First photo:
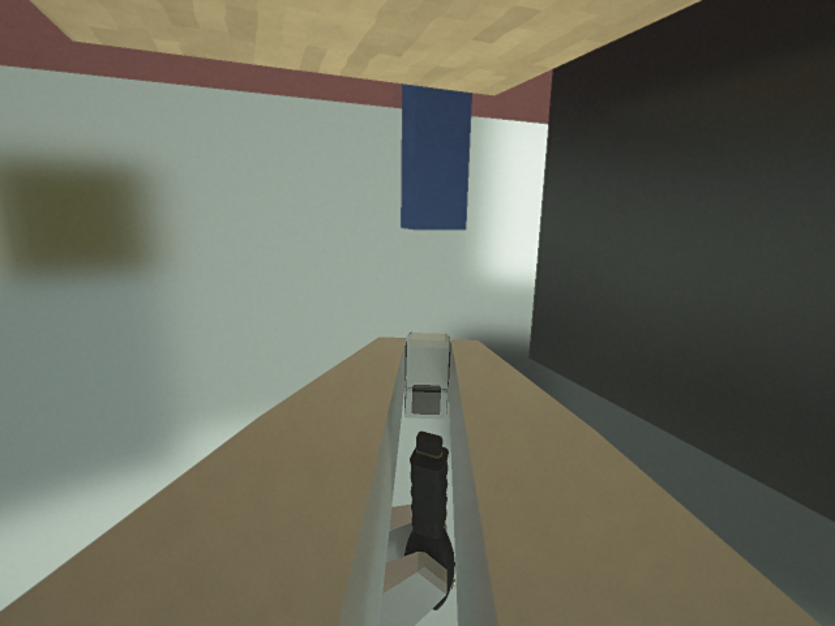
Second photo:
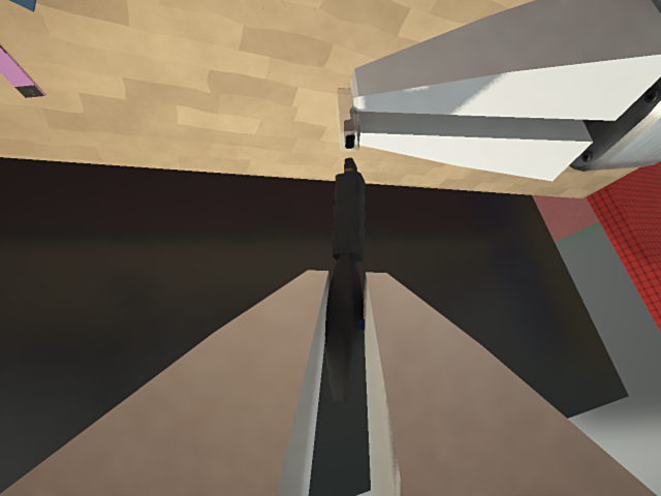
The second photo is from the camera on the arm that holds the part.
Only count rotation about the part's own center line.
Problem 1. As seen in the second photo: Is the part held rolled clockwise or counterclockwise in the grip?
Counterclockwise
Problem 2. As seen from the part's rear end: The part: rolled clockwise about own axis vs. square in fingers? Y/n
No
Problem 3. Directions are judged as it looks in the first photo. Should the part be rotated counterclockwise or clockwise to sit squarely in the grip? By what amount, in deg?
18° counterclockwise
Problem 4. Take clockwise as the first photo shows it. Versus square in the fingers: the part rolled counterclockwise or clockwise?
Clockwise
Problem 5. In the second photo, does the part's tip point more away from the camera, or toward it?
Away
